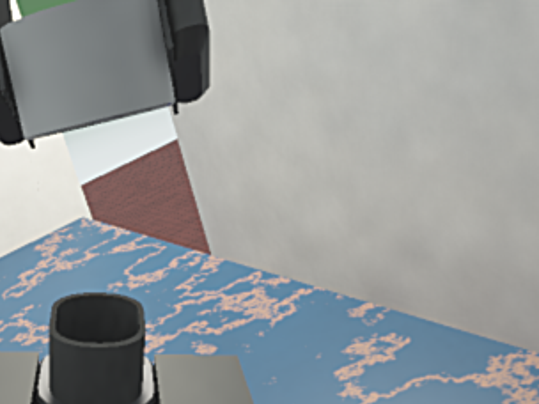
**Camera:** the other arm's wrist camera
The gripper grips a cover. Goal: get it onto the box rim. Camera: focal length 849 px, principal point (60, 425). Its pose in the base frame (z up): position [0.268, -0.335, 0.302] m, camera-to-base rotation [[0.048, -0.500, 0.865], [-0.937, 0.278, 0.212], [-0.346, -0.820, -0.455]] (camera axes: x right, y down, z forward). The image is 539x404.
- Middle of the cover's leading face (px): (100, 123)
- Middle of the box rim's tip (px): (97, 317)
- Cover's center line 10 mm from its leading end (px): (83, 41)
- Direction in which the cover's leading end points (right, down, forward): [0.22, 0.92, 0.31]
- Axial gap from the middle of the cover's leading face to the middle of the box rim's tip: 29 mm
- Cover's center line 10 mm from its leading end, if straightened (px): (101, 39)
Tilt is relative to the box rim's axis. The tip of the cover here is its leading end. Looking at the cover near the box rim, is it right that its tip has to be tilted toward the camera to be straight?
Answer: No
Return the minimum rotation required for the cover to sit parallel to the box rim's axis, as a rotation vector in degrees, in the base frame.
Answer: [13, -10, -4]
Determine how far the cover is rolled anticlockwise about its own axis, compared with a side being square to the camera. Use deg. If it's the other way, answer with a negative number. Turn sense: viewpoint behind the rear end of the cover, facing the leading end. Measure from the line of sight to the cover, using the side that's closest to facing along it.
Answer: -1
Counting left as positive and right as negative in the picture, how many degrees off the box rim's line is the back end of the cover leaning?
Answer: 13°
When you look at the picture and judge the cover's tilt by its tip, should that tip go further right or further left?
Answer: The tip should go further left.
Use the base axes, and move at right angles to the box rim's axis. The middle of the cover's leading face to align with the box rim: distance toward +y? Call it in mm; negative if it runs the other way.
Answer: 0
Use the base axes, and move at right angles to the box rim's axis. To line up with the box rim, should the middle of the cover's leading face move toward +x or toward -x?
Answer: +x
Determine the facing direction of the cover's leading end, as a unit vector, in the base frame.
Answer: [-0.18, 0.11, -0.98]
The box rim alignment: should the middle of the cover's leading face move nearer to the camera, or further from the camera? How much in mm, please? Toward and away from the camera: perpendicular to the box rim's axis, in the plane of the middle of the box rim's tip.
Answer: 4 mm further
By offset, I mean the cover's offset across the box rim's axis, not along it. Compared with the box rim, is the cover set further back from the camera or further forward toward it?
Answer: Further forward
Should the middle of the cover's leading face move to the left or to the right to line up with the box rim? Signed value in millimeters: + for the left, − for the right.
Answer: 0
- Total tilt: 17°
